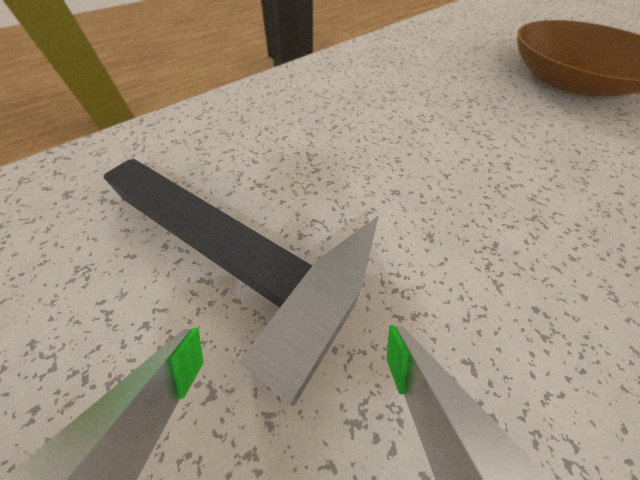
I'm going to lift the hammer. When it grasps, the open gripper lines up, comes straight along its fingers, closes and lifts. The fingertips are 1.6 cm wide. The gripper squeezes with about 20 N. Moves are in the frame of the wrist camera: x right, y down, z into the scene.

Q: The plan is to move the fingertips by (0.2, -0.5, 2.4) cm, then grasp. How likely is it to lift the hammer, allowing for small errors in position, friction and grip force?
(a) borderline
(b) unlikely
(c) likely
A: a
